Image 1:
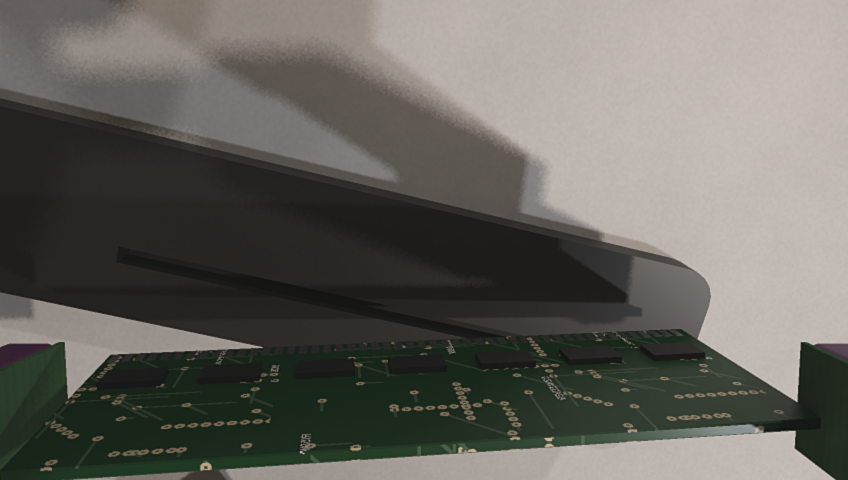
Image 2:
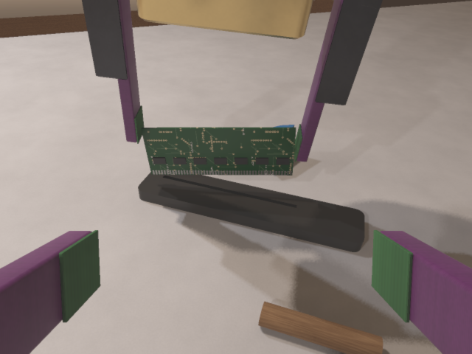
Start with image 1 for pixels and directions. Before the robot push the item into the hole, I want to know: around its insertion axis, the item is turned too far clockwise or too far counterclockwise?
Too far counterclockwise
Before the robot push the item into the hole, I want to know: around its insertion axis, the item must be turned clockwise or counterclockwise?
Clockwise
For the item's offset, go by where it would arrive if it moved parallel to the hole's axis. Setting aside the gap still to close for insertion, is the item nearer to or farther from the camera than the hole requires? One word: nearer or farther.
farther
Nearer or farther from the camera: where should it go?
nearer
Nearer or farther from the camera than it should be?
farther
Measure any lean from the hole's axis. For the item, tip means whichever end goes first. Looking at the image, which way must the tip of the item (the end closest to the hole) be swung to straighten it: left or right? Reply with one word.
right
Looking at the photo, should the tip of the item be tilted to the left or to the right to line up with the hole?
To the right.
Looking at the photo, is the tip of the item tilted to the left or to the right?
To the left.
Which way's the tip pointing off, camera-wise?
Away from the camera.
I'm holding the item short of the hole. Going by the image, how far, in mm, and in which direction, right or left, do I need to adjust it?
4.9 mm, left
